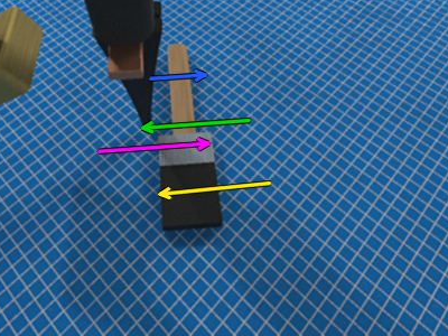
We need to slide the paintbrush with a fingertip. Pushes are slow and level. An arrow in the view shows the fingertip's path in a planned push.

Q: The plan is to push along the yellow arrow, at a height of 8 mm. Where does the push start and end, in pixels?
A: From (269, 183) to (160, 194)

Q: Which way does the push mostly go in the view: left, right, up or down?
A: left

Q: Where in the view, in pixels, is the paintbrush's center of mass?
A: (184, 139)

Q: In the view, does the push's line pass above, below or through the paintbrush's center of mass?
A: Below it

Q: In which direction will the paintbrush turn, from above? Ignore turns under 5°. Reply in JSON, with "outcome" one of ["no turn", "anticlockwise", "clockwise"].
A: {"outcome": "clockwise"}
